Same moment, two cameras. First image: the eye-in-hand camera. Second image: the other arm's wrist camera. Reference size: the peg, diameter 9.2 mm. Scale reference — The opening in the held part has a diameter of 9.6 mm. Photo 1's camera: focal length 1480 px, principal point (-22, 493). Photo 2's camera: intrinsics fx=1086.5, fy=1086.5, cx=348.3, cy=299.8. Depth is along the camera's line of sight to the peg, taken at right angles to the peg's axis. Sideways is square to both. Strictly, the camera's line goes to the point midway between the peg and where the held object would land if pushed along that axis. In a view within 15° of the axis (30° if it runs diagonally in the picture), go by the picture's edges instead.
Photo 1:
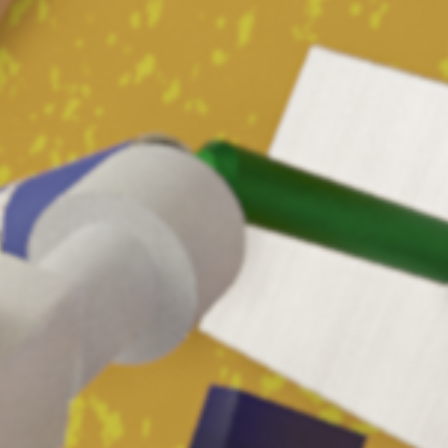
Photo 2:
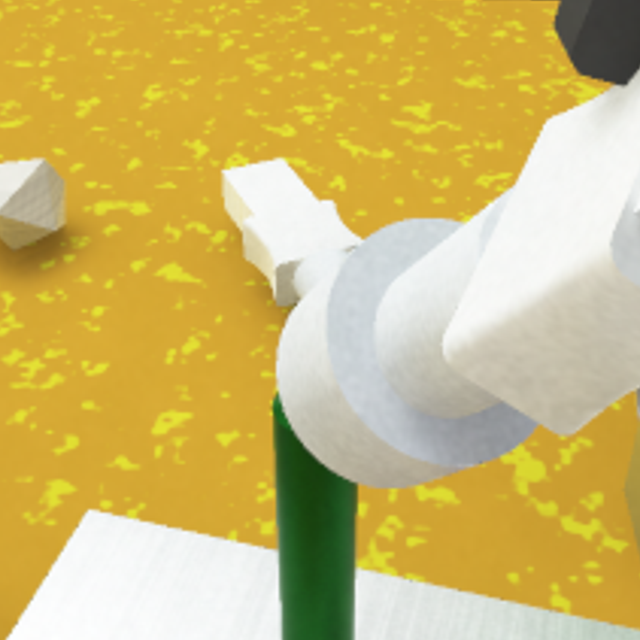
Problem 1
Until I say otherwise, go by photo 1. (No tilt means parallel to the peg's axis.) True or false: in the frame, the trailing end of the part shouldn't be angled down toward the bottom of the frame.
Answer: True

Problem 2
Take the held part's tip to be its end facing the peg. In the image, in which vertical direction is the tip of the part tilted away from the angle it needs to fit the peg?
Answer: Up

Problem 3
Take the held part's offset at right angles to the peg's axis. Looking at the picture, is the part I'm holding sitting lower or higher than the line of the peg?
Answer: lower

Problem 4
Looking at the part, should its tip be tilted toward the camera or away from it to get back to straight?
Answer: toward

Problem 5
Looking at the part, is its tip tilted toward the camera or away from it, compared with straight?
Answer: away

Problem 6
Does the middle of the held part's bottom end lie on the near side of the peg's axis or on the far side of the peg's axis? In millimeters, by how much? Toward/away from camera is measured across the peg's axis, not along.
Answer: 8.0 mm to the near side

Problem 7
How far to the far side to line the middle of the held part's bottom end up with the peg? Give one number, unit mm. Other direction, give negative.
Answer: +8.0

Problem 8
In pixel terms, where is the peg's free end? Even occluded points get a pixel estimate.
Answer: (199, 171)

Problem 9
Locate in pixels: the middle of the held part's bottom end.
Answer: (164, 229)

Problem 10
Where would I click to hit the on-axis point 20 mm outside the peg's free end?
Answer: (75, 130)

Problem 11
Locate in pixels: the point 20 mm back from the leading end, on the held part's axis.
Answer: (82, 305)

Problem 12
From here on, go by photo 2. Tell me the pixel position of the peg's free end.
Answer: (315, 390)

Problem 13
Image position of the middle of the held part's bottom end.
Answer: (383, 376)

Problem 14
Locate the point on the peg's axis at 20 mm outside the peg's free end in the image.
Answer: (314, 226)

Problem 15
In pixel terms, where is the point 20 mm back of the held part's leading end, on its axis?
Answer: (482, 316)

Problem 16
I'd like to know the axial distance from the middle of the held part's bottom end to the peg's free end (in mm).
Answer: 9.5

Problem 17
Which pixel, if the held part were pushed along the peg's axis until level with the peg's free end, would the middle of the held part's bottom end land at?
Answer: (380, 451)

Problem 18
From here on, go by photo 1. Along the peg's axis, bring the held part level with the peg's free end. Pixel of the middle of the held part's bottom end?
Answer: (221, 246)

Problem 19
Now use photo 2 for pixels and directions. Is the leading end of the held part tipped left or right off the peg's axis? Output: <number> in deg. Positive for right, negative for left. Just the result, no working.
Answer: -19.9

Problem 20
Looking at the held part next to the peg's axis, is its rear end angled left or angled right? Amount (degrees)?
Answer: 19.9 deg right
